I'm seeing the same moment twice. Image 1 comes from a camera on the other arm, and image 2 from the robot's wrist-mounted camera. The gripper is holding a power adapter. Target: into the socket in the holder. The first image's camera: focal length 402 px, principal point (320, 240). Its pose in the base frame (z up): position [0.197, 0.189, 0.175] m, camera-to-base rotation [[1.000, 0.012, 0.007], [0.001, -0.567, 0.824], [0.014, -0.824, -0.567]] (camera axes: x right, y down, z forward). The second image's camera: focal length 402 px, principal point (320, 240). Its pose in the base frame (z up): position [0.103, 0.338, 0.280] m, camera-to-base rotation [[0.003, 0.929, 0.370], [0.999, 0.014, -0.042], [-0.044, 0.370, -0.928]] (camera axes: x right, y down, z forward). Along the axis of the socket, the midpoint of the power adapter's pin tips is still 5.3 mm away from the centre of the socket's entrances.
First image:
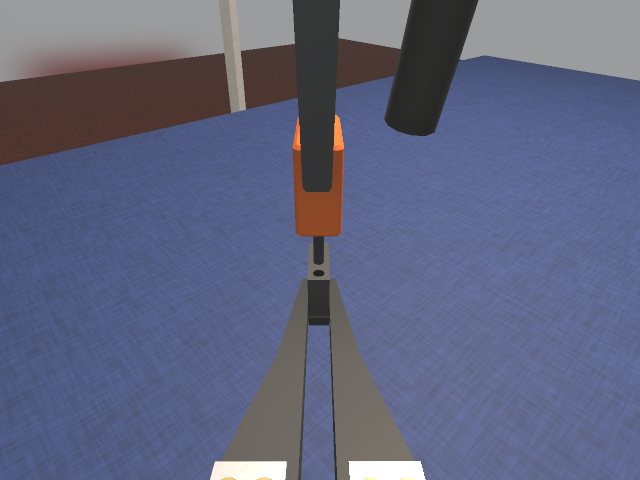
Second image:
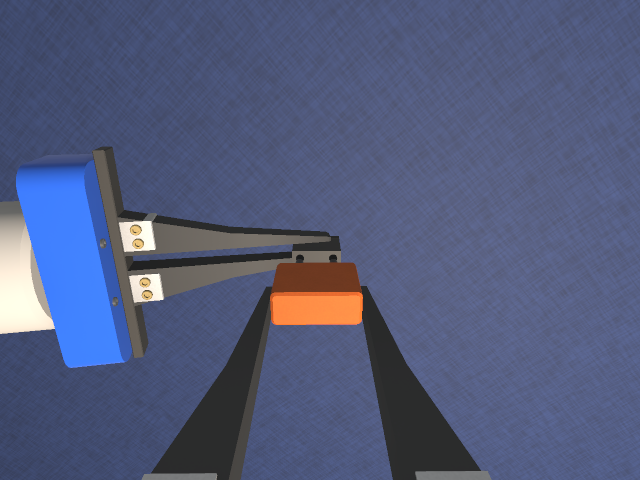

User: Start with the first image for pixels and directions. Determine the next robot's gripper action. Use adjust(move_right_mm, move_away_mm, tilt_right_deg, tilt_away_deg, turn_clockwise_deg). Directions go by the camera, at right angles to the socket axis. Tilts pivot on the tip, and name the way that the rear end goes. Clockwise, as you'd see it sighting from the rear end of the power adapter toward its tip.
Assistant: adjust(0.0, 0.0, 0, 0, 0)

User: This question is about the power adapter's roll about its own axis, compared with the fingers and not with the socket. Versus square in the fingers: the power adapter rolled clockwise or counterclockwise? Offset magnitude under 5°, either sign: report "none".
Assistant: none
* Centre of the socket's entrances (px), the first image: (318, 260)
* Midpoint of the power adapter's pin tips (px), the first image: (318, 249)
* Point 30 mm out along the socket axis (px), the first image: (318, 197)
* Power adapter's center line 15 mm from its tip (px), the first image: (318, 218)
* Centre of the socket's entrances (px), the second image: (316, 258)
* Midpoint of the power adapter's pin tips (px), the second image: (316, 262)
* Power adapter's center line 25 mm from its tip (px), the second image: (316, 282)
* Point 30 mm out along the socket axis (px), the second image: (316, 282)
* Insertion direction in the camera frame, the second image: [-0.01, -0.36, 0.93]
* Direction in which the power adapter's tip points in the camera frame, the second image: [-0.01, -0.36, 0.93]
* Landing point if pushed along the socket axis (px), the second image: (316, 258)
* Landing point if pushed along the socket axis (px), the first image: (318, 260)
